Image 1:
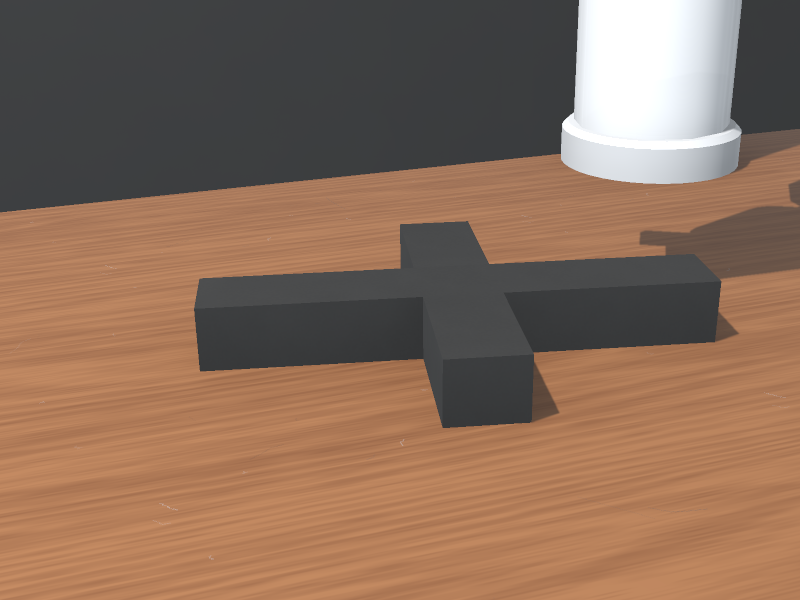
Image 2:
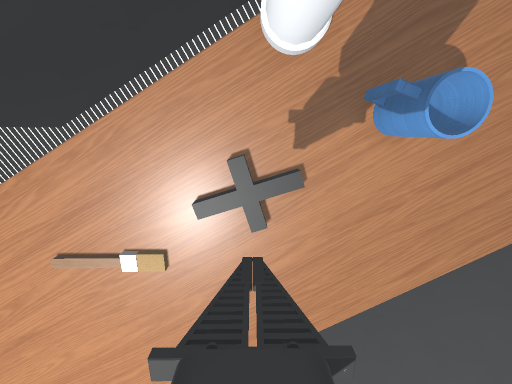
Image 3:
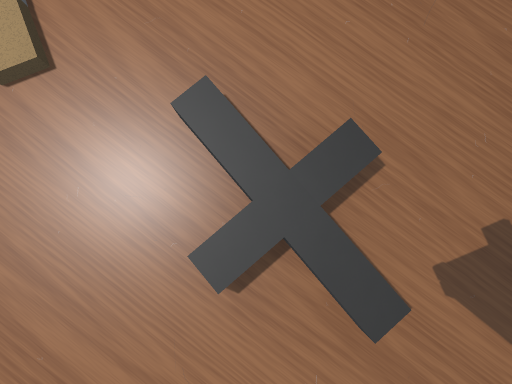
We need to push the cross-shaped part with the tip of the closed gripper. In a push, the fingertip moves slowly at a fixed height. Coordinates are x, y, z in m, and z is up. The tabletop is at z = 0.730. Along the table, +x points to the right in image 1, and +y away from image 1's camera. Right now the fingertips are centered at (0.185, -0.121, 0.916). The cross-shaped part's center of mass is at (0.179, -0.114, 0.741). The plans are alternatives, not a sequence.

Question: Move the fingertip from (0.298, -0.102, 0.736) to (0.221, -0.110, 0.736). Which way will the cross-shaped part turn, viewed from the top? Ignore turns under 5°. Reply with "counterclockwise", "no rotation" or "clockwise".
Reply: no rotation

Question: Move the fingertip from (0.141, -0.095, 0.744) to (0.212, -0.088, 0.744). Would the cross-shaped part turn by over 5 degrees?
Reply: Yes

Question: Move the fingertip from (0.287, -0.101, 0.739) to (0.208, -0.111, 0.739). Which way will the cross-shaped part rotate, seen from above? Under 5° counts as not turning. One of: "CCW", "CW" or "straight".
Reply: straight

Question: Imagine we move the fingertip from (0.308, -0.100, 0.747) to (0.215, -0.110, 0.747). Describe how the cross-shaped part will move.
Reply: It slides along with almost no turn.

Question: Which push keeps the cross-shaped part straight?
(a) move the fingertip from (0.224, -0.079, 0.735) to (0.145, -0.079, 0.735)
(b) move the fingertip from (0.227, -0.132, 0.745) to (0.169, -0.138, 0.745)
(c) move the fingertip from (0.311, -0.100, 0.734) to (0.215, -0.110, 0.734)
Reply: (c)

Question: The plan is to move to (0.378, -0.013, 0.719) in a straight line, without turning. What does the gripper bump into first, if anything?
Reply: The mug
